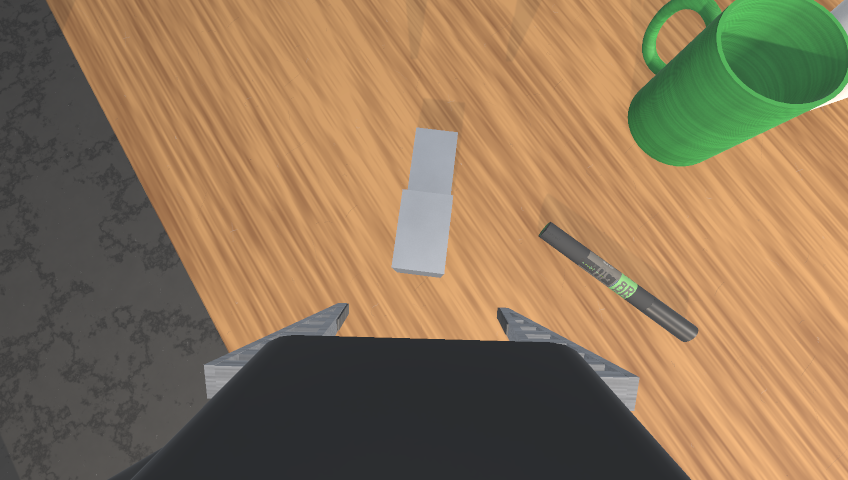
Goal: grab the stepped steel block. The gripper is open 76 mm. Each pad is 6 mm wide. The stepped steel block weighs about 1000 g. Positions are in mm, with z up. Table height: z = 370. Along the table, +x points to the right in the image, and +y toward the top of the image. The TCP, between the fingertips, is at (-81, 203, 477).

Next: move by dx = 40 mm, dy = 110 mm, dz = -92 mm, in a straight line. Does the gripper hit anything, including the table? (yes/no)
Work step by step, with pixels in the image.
Path of the gripper's tip: (422, 310) to (470, 174)
Height above the table: 107 mm to 15 mm
After 92 mm, a finger hits the stepped steel block at (399, 213).
Answer: yes
